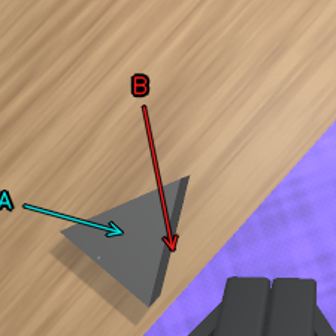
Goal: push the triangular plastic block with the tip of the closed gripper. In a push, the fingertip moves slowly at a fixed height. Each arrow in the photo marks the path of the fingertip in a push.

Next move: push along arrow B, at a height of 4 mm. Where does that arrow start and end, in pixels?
From (144, 106) to (172, 249)

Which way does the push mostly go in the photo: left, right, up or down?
down

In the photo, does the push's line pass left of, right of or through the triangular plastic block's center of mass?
Right of it

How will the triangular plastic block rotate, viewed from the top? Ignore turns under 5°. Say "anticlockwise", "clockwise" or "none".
clockwise
